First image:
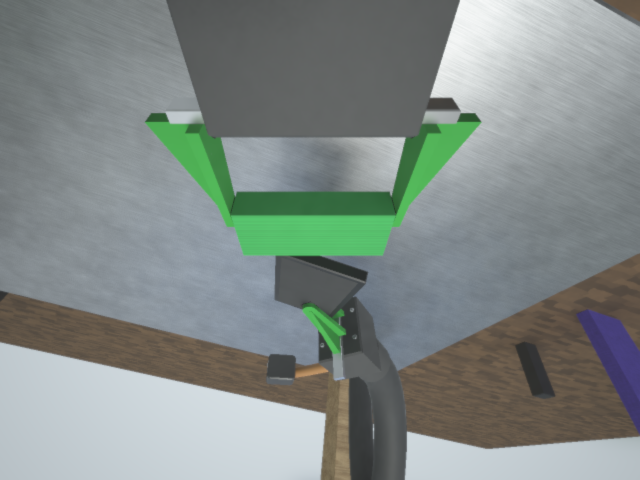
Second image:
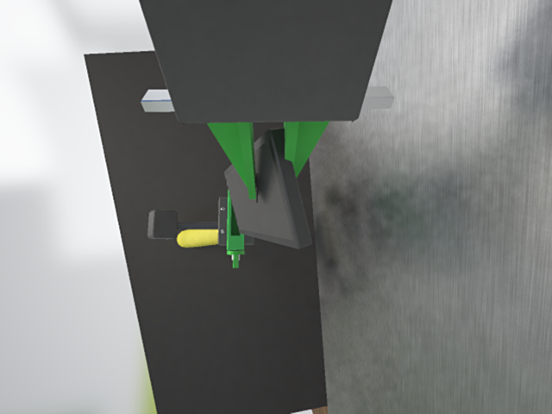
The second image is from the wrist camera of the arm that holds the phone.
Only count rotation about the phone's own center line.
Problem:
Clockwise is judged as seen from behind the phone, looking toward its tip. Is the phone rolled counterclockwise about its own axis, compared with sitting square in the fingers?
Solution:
Yes
